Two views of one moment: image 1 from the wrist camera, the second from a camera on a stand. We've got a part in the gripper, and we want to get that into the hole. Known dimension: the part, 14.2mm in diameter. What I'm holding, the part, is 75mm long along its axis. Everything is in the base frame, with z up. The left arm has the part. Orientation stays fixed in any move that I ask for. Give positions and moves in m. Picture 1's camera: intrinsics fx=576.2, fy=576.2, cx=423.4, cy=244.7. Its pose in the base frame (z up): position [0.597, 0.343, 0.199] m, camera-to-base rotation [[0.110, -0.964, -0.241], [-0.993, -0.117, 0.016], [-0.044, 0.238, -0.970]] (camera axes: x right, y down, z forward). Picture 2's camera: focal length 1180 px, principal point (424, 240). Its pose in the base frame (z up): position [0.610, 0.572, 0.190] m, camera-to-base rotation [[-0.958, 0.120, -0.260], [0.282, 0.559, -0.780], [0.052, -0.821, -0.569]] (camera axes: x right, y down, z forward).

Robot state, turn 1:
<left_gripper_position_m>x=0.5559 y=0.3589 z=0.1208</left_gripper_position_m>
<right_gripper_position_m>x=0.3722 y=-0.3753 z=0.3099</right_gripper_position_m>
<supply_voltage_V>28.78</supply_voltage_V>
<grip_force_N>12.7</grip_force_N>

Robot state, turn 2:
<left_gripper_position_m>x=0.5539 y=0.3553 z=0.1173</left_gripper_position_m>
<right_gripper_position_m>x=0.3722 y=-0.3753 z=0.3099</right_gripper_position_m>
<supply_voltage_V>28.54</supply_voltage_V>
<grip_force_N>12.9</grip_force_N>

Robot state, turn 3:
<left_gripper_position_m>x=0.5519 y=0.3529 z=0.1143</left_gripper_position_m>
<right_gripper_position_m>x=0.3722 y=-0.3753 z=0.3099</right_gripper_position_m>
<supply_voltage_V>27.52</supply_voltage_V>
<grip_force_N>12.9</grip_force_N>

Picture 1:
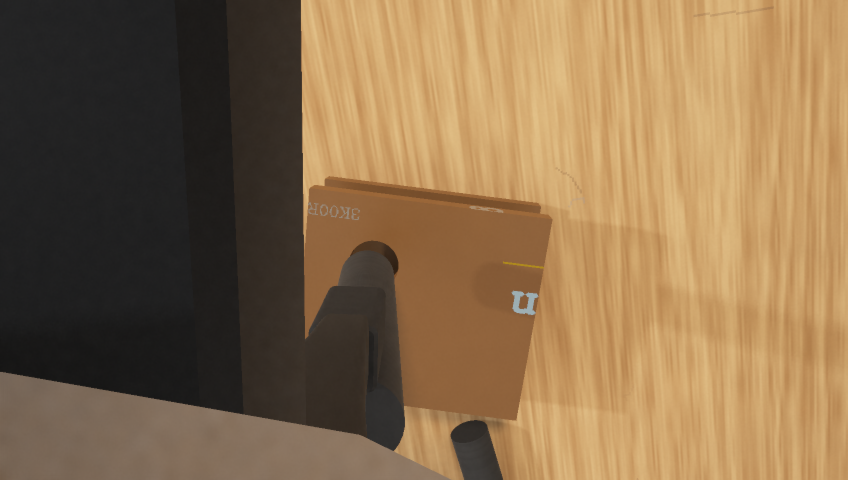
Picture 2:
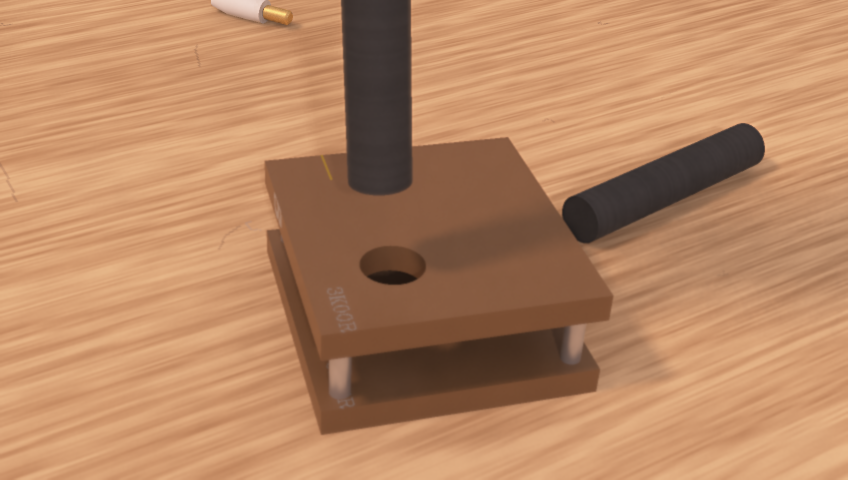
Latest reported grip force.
12.9 N

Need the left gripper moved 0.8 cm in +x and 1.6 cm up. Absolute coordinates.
x=0.5599 y=0.3529 z=0.1303

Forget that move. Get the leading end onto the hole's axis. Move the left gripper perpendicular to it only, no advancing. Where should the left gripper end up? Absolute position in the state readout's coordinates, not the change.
x=0.5484 y=0.3539 z=0.1143
